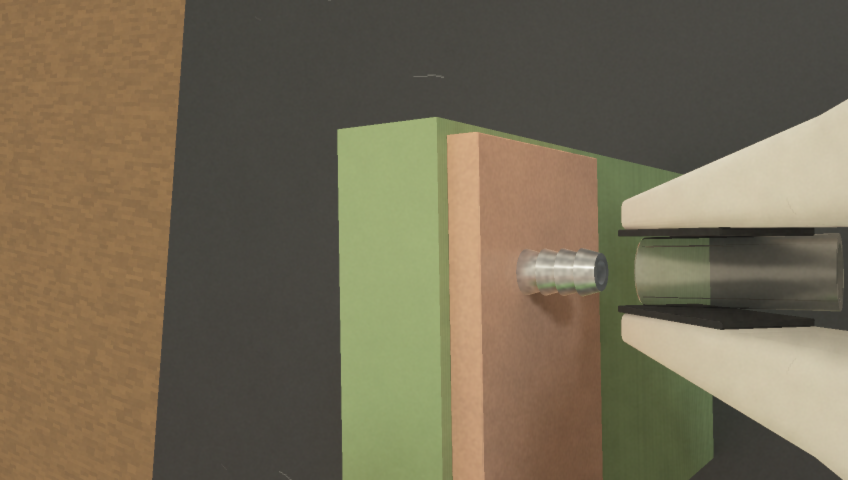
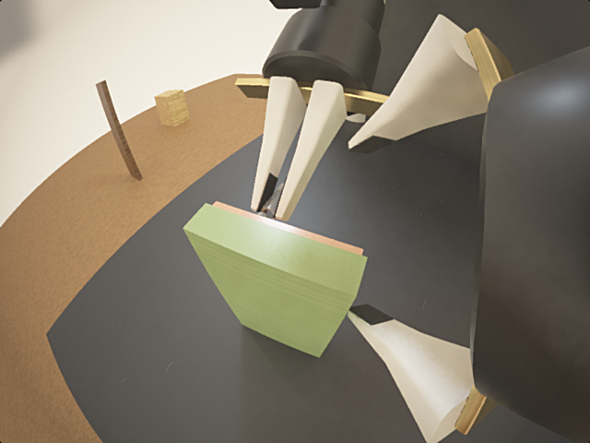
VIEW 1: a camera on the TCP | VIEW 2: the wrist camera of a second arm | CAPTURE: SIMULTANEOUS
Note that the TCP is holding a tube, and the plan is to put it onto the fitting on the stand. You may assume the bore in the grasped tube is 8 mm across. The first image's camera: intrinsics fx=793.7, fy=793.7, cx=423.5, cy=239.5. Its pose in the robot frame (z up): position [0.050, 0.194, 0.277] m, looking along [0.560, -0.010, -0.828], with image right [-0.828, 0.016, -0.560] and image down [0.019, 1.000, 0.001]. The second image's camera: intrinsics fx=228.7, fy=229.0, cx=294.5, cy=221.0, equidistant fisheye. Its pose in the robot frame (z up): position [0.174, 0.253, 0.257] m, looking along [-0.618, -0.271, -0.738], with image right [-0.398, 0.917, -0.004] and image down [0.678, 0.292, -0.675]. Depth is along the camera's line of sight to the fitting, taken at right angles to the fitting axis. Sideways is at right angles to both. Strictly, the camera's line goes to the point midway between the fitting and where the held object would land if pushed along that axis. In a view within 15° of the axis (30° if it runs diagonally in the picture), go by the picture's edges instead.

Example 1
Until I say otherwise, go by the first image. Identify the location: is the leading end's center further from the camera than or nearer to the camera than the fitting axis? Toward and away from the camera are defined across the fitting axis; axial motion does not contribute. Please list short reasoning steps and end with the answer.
The first image: leading end at (644, 271), fitting at (601, 272)
The second image: leading end at (268, 214), fitting at (263, 215)
Let g be the gap along the axis, d the offset away from the first image's camera, and s the offset downward in the first image
s ≈ -0.1 mm
In the first image it looks 6.5 mm out along the axis: 0.93 g + 0.37 d = 6.5
In the second image it looks 2.5 mm out along the axis: 0.82 g - 0.49 d + 0.3 s = 2.5
Solving: g = 5.4 mm, d = 3.9 mm
So: Further
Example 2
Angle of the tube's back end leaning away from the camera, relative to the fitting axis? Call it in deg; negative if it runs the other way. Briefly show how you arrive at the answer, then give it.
Leading end at (644, 271)
20 mm back along its center line: (784, 272)
If it were straight, that would be at (784, 272)
The difference has a component of 0.7 px further from the camera
At about 1.31 px/mm, that's 0.7 / 1.31 = 0.5 mm
Its back end leans asin(0.5 / 20) = 1° that way, so its leading end points nearer to the camera
So: 1
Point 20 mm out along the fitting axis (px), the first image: (736, 272)
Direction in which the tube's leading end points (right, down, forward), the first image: [-0.84, 0.02, 0.54]
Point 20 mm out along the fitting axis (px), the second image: (278, 195)
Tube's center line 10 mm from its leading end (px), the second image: (275, 204)
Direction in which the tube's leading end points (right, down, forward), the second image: [-0.40, 0.66, -0.64]
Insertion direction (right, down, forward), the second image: [-0.40, 0.68, -0.62]
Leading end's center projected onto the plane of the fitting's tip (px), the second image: (263, 220)
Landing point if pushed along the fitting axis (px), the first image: (610, 271)
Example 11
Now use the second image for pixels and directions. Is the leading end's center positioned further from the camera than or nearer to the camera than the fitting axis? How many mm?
Further, 3.5 mm
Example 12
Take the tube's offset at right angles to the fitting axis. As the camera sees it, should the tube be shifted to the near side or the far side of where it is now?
the near side
